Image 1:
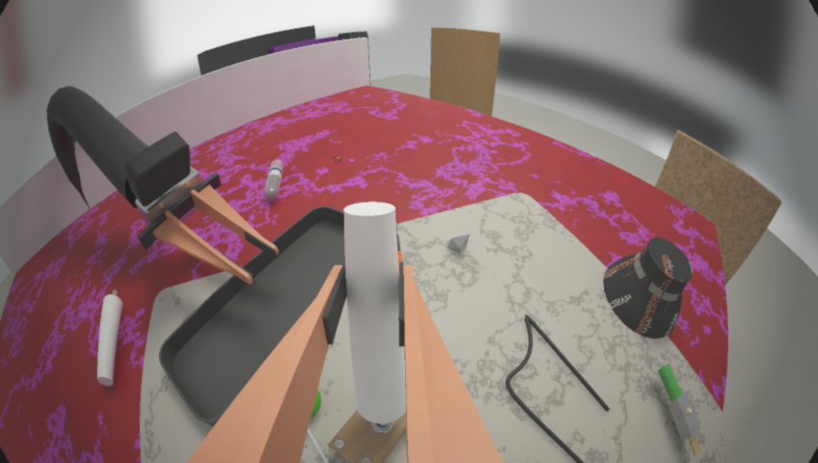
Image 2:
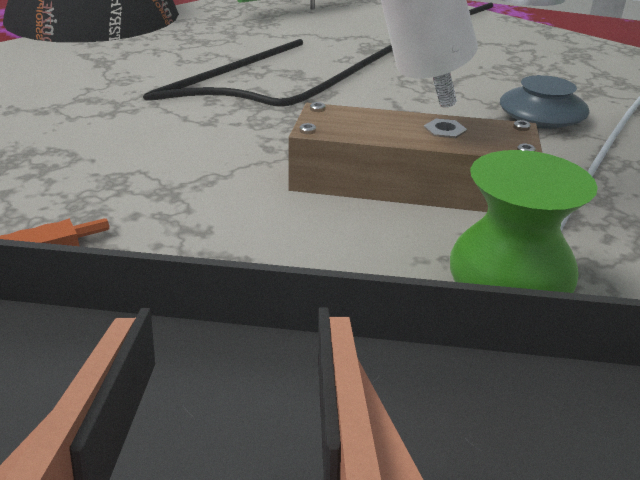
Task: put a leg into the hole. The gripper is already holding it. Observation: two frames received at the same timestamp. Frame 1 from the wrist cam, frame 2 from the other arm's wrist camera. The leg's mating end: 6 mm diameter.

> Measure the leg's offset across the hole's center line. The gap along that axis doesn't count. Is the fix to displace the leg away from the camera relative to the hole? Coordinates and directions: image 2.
No

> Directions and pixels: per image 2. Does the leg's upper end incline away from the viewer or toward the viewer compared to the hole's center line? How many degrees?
12 degrees toward
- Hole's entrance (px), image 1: [382, 421]
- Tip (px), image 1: [383, 421]
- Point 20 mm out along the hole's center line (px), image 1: [378, 415]
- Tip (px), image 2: [448, 102]
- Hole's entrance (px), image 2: [445, 126]
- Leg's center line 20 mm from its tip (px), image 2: [435, 50]
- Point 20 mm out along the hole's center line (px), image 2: [453, 69]
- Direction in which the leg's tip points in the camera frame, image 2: [0.33, 0.70, 0.63]
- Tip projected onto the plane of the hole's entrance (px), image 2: [445, 124]
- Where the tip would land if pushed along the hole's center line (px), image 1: [384, 423]

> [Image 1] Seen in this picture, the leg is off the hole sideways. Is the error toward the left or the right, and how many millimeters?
Toward the right, 2 mm

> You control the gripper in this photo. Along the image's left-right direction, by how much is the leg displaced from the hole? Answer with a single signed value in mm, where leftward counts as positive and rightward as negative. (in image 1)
-2 mm
